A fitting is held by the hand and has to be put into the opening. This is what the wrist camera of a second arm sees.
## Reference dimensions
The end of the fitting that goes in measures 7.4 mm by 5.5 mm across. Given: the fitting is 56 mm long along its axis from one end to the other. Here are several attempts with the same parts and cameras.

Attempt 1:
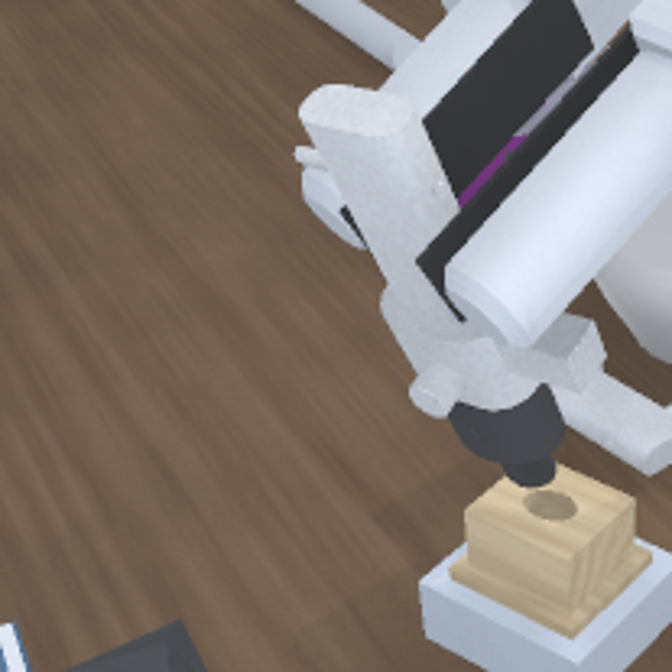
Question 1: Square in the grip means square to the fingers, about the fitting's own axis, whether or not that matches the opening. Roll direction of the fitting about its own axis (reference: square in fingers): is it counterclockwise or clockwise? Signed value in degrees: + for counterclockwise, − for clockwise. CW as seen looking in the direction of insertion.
16

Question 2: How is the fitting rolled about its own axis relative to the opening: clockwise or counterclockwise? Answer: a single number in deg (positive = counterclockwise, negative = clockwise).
3

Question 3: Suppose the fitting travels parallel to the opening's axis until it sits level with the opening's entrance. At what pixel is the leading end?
[533, 525]

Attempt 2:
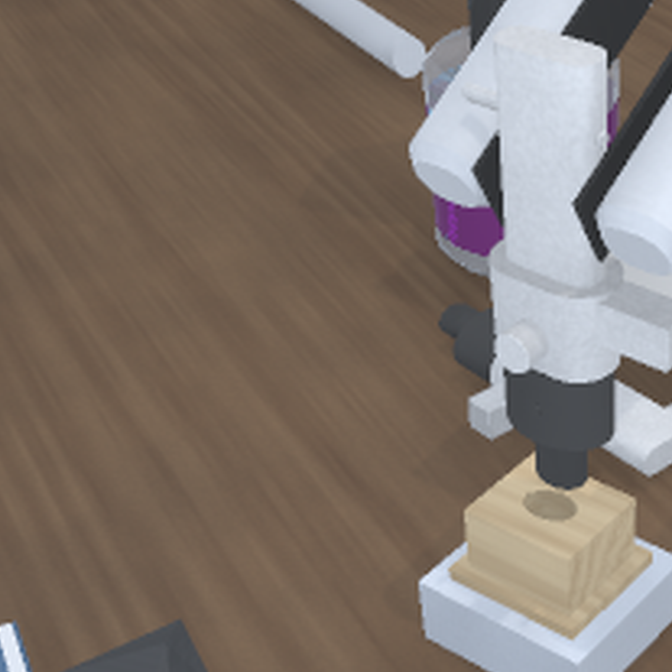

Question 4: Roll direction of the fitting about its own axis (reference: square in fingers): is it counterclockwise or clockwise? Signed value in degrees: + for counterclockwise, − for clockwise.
0

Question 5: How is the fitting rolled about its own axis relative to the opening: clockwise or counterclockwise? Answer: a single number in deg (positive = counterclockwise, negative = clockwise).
0

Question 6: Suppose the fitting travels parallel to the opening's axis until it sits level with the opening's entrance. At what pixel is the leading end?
[562, 506]

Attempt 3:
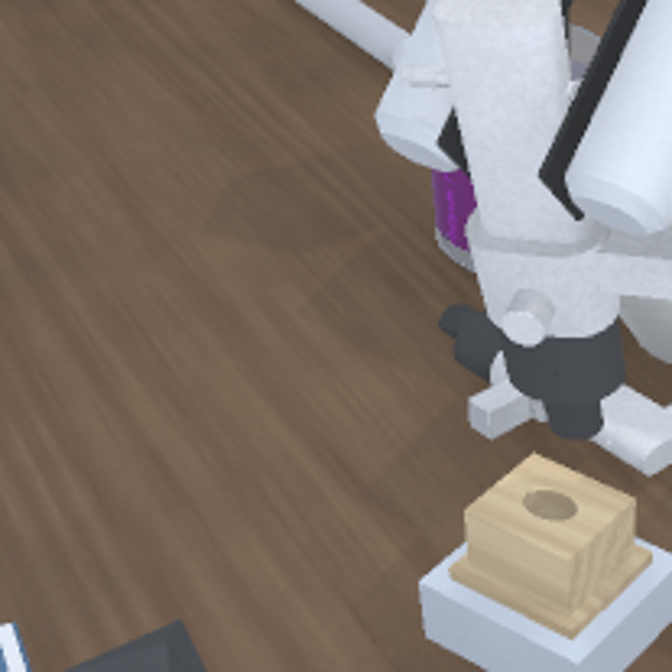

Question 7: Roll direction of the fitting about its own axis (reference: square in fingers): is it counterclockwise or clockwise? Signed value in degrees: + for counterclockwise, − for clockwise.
17

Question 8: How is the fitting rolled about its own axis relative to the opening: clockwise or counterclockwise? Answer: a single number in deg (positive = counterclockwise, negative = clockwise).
17

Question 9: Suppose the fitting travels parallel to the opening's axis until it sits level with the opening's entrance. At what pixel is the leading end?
[576, 496]

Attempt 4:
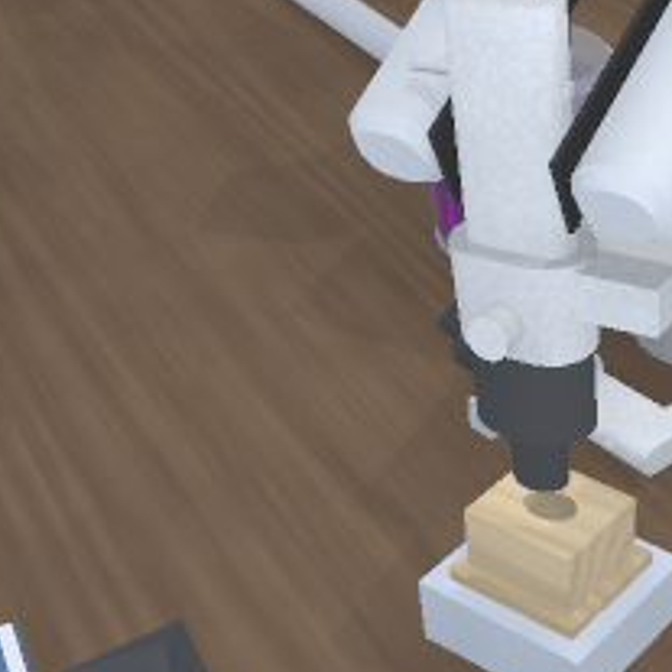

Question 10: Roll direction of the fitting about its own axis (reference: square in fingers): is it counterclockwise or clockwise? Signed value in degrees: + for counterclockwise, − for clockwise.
0

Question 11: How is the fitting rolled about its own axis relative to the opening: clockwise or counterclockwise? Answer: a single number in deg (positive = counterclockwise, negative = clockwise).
8

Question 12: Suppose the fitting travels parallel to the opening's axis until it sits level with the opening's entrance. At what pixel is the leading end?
[543, 554]

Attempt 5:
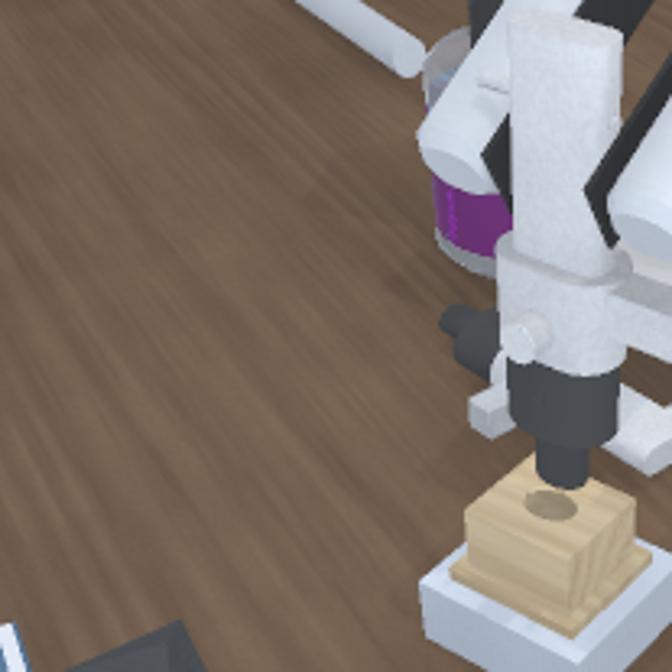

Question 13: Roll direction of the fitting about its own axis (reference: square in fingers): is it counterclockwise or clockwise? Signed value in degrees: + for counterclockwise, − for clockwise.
0

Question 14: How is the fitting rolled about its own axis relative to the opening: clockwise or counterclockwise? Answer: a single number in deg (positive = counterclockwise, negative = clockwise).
0

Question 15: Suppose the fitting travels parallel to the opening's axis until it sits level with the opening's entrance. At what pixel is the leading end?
[562, 517]

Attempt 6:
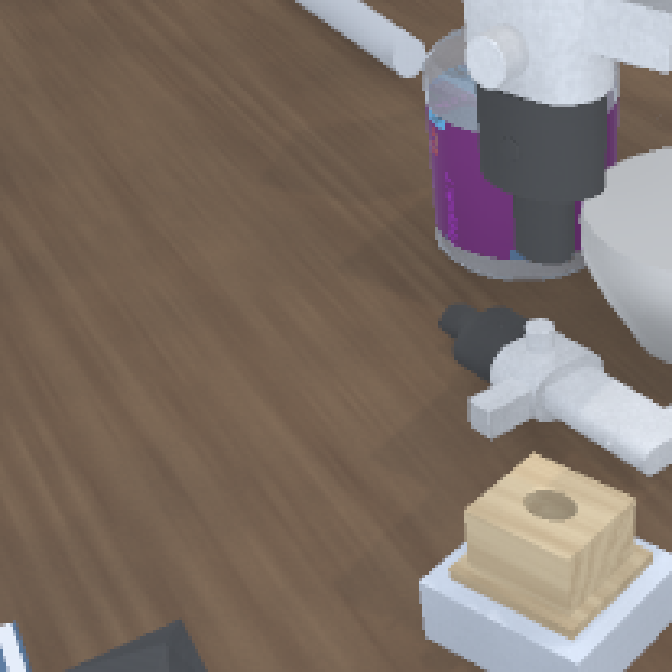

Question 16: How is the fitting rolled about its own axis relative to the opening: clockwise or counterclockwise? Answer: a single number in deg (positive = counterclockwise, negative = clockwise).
0

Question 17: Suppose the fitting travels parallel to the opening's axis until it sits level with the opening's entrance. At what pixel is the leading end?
[550, 504]

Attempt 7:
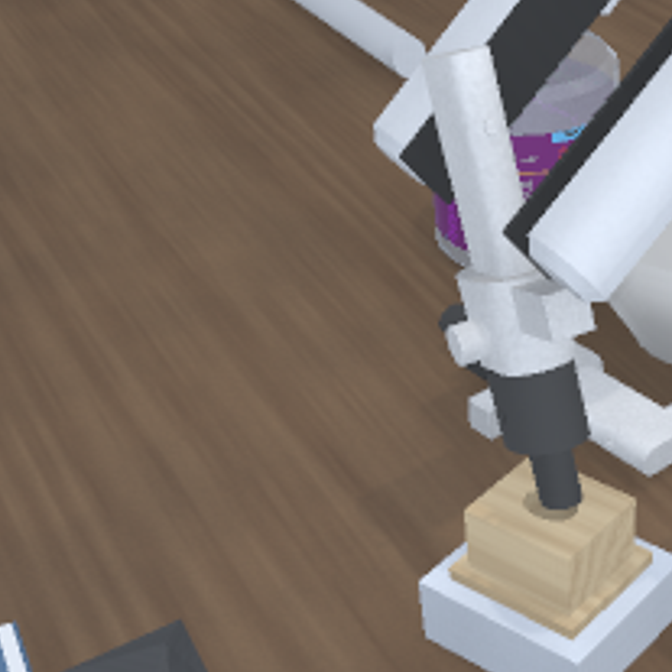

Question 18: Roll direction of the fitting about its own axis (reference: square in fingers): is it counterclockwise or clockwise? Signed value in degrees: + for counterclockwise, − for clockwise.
-7

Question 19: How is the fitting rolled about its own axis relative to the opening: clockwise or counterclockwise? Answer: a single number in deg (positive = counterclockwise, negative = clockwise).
-27

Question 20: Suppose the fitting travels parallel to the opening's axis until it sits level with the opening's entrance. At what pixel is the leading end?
[562, 509]

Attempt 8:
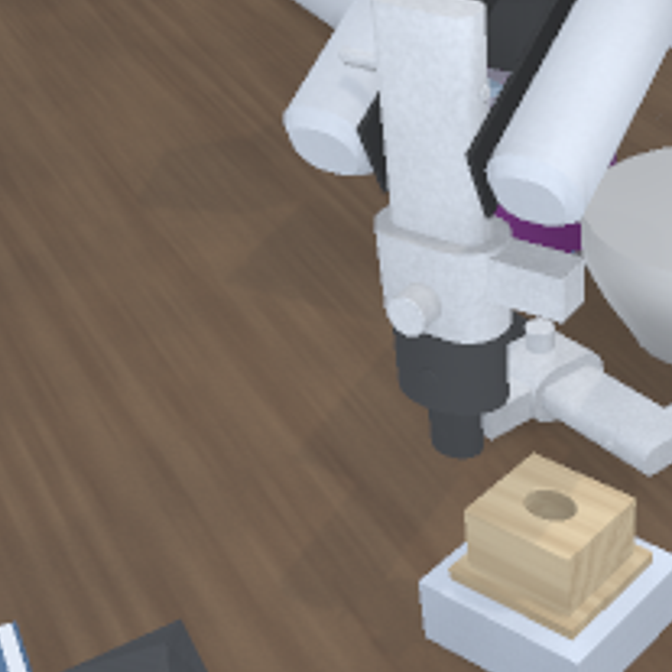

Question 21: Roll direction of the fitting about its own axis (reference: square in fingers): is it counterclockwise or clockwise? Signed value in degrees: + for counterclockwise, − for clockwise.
-3

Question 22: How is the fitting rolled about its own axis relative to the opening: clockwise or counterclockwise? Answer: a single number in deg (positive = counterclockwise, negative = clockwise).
8

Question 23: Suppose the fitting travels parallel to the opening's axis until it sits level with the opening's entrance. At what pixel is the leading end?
[461, 491]
